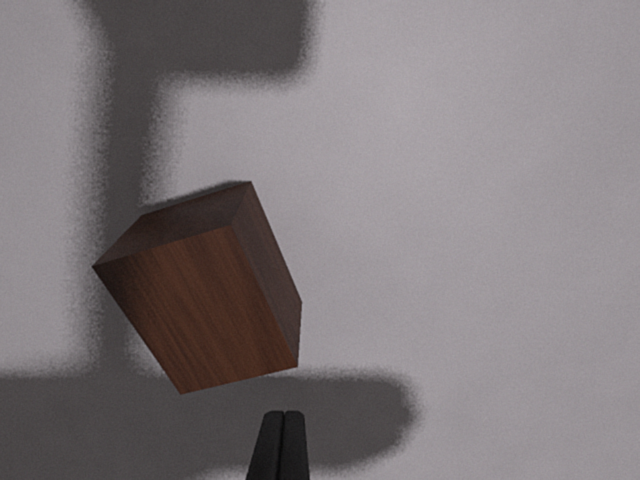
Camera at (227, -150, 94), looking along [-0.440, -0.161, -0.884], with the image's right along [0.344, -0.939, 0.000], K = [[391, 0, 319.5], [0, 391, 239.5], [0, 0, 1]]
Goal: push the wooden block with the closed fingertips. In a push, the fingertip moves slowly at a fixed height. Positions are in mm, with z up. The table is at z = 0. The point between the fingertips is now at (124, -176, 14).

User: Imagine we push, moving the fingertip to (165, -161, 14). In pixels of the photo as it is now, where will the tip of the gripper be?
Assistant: (276, 304)

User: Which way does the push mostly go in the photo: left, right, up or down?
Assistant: up

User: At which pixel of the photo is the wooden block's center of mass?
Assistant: (216, 287)

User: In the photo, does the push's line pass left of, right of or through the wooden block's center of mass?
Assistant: Right of it

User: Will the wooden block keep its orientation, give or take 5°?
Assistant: No
